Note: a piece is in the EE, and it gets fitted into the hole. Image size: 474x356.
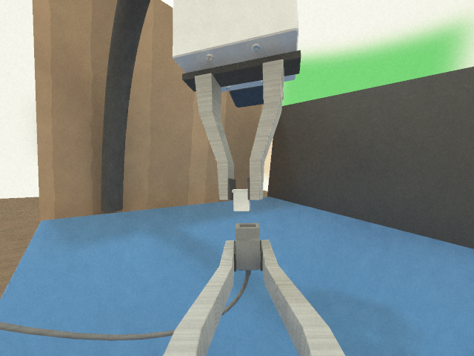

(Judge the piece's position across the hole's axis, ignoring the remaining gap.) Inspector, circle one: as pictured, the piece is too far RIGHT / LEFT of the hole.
Left

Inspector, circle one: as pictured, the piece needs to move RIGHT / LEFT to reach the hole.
Right
